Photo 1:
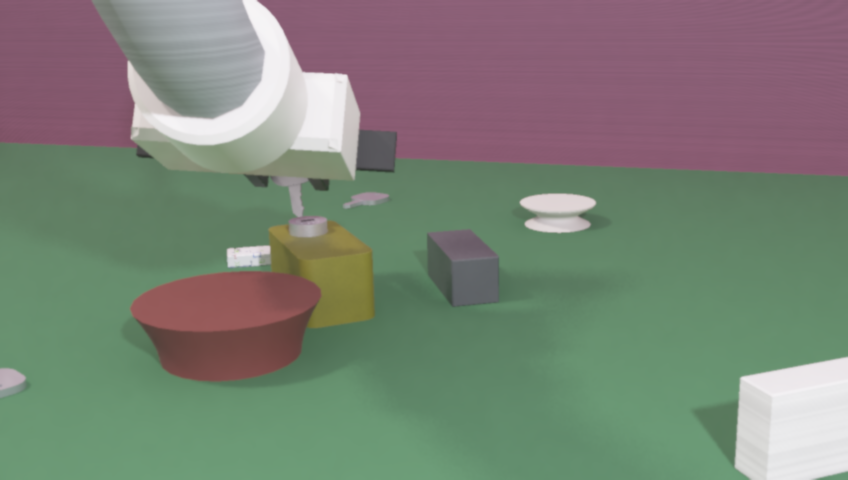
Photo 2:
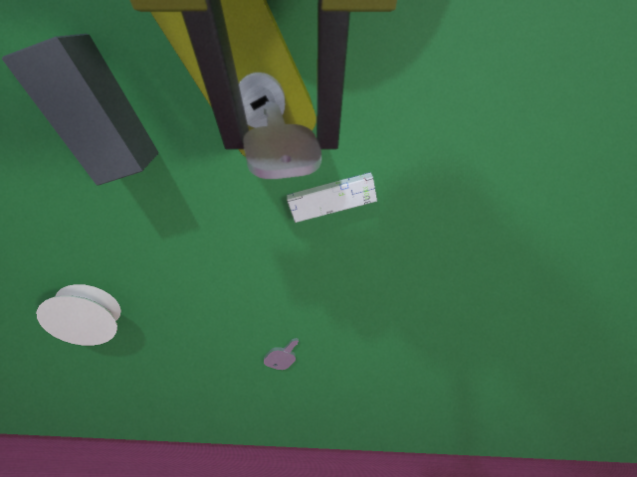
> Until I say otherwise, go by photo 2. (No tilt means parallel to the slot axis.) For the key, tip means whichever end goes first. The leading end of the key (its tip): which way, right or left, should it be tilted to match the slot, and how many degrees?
Right, 10°

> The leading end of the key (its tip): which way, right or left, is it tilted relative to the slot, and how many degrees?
Left, 10°

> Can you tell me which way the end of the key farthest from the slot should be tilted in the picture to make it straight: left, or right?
Left

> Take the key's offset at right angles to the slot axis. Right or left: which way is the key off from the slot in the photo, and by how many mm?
Right, 4.0 mm

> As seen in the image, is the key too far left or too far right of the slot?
Too far right

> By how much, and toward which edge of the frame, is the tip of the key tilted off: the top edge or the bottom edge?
16° toward the top edge

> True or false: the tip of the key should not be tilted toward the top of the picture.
True

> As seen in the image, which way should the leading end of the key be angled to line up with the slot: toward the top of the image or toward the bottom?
bottom

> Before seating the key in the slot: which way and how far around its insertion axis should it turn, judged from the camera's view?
counterclockwise 26°

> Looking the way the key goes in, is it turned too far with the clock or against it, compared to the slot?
With it

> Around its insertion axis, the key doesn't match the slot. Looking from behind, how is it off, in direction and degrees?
Clockwise by 26°
